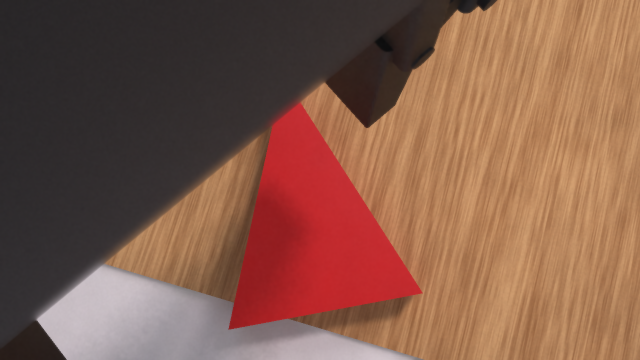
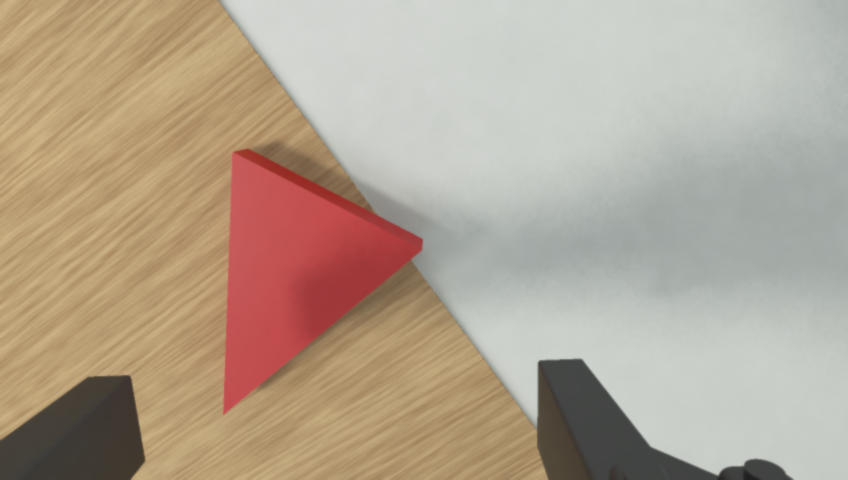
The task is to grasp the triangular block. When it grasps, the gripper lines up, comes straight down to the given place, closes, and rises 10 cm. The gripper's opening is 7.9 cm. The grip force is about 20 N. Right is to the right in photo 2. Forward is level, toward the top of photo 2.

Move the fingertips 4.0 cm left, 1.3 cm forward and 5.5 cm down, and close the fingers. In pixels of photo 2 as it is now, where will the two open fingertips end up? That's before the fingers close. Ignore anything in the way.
(88, 276) and (362, 266)

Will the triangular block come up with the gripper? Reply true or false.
false
